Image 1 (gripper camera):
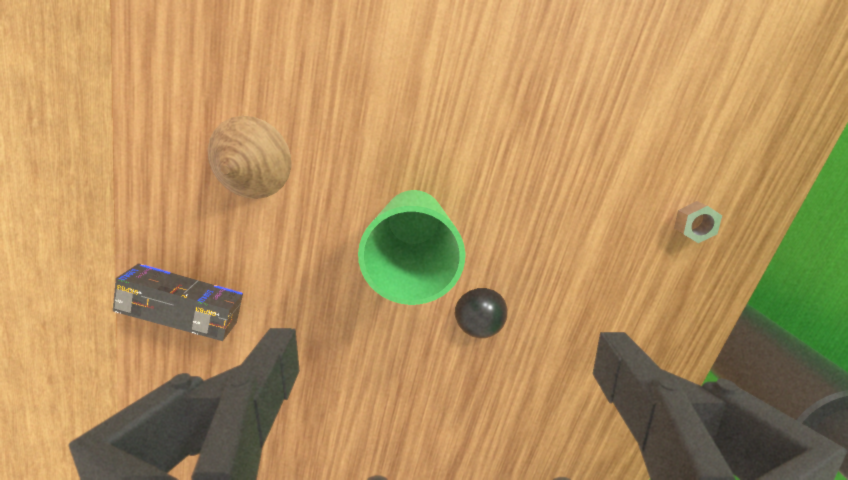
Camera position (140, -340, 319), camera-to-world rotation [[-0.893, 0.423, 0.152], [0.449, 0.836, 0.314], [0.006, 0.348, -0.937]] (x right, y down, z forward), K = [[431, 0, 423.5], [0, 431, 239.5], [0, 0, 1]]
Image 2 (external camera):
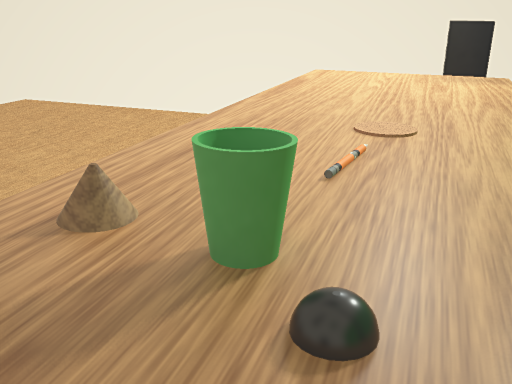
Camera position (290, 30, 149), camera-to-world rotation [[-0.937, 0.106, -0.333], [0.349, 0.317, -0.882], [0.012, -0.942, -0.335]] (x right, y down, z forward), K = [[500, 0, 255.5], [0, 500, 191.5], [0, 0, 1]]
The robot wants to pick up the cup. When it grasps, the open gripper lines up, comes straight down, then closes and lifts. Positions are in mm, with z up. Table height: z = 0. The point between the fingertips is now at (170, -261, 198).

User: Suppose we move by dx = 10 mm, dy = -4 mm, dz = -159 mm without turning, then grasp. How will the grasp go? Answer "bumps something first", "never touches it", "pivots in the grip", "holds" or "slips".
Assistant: holds

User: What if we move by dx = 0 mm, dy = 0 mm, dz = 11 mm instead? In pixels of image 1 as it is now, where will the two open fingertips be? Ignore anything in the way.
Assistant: (287, 371) and (609, 375)

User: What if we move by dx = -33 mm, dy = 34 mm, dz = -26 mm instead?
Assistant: (430, 342) and (676, 345)
